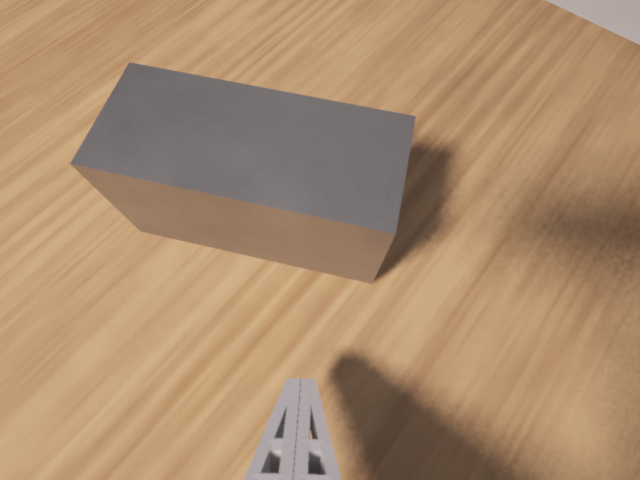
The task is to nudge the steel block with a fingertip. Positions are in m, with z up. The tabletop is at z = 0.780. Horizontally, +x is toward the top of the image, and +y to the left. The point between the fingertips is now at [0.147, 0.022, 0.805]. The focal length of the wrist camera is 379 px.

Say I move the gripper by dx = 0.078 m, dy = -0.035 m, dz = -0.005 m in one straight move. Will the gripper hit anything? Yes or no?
Yes

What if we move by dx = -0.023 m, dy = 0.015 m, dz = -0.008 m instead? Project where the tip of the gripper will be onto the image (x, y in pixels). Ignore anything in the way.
[255, 465]

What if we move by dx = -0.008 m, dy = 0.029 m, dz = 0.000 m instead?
[210, 414]
